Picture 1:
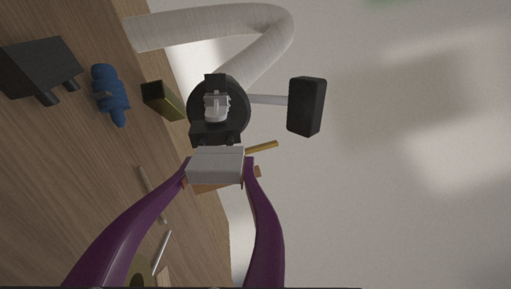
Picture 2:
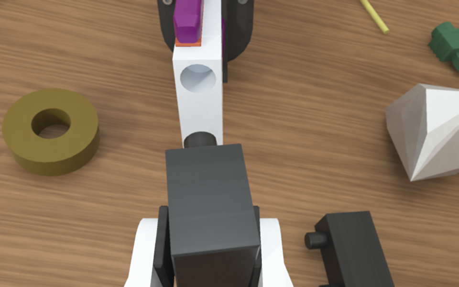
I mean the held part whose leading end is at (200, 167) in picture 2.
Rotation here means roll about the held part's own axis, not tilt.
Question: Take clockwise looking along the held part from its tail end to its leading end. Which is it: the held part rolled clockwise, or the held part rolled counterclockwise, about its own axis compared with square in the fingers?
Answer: Clockwise

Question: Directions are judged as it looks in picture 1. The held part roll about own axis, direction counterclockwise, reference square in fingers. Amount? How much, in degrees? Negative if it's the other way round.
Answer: +3
